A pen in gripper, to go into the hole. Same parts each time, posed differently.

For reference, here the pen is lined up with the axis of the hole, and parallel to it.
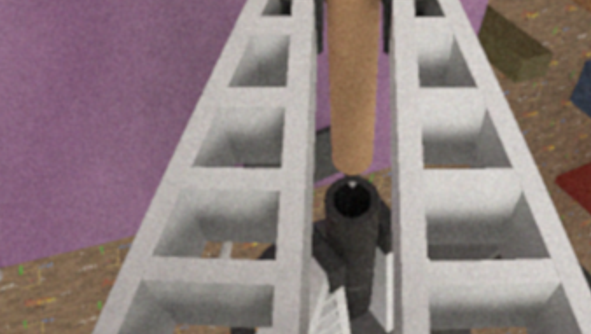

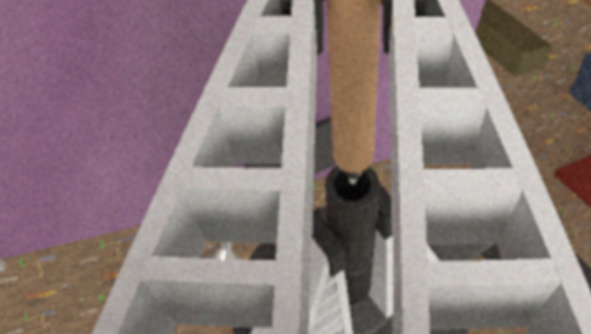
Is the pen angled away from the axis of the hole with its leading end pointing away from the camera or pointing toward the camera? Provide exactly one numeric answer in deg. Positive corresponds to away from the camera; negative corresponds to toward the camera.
0

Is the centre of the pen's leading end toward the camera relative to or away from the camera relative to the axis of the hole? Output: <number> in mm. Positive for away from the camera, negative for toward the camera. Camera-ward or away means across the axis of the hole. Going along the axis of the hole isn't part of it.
-4.3

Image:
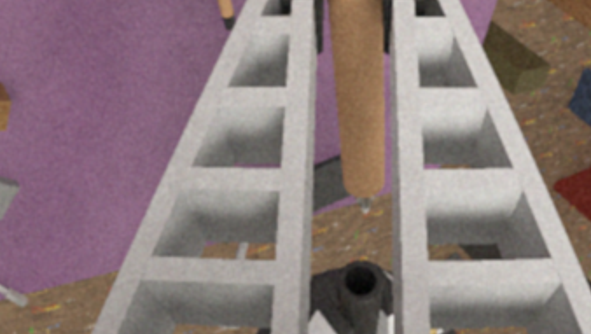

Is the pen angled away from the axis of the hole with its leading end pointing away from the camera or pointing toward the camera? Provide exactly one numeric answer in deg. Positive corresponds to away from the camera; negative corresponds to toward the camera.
-5

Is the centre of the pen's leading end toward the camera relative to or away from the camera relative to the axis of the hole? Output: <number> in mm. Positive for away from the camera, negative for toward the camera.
-1.8

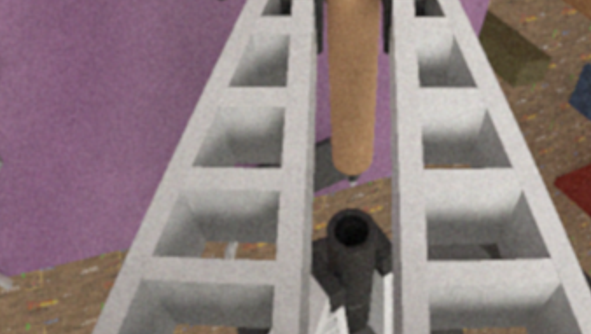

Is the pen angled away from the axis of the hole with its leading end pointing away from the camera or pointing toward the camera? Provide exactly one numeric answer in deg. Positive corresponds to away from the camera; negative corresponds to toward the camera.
0

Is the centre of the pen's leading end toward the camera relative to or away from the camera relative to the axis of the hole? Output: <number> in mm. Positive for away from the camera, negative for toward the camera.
0.1

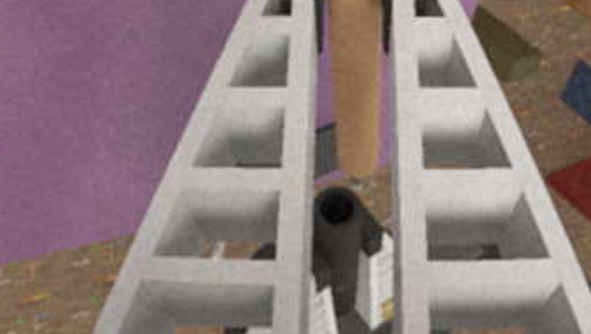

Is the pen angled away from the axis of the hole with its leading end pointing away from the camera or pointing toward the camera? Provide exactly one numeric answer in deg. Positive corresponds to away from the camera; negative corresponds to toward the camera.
-1

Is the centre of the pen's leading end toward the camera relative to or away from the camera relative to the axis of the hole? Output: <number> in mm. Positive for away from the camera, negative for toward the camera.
-5.6

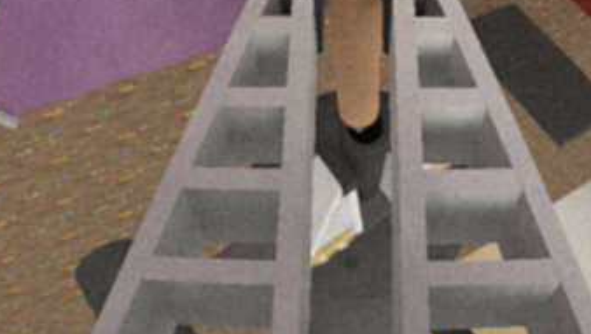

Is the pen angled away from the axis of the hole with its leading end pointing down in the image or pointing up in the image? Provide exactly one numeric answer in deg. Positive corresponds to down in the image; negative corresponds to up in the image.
5

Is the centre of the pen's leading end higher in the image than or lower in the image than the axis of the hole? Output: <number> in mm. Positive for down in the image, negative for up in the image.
3.2

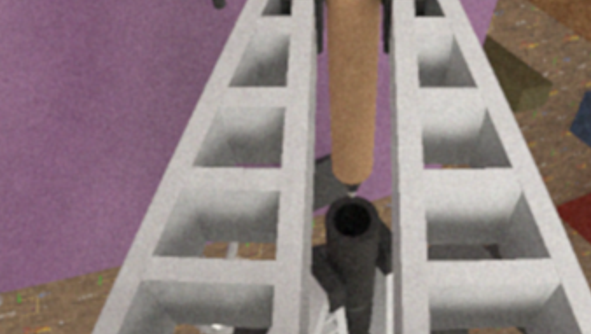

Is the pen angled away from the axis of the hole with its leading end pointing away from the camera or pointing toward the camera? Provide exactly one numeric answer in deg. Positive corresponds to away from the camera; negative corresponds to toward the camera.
0

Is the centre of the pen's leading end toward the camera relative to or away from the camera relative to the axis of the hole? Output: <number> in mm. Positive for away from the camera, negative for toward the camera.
-0.1

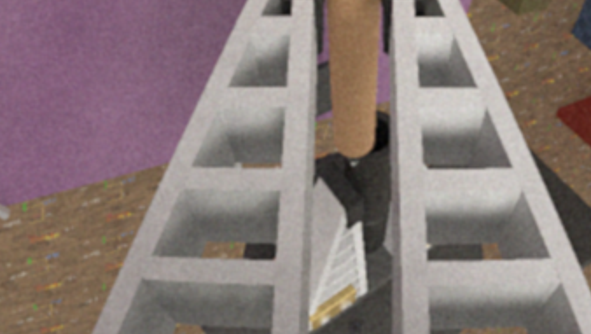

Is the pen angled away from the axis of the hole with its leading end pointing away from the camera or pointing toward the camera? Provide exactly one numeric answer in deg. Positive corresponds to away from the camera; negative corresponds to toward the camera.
-1

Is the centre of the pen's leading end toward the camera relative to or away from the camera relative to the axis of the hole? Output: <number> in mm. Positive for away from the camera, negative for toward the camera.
-7.2
